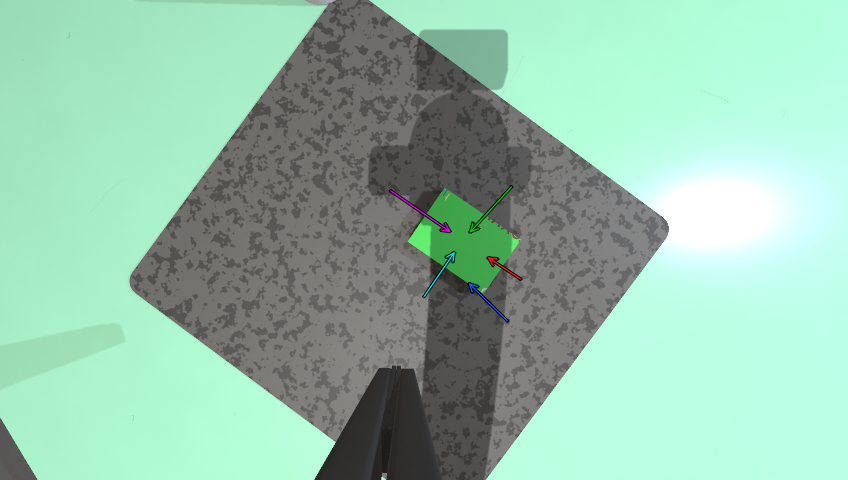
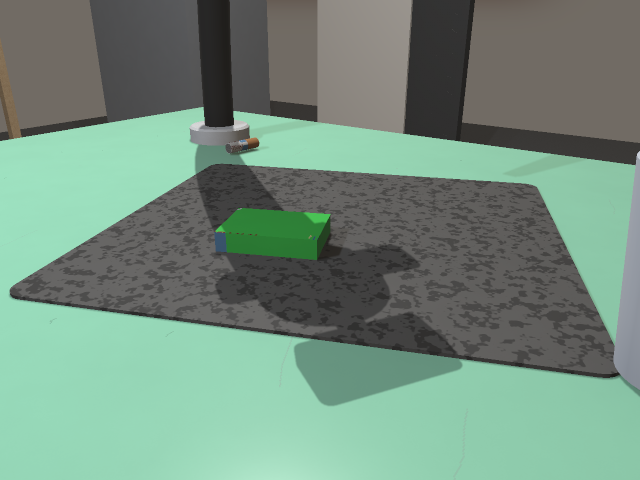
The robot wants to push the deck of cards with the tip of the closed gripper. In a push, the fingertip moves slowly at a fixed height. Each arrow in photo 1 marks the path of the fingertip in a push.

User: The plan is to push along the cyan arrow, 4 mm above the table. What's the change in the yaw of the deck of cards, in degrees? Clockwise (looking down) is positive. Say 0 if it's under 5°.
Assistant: 0
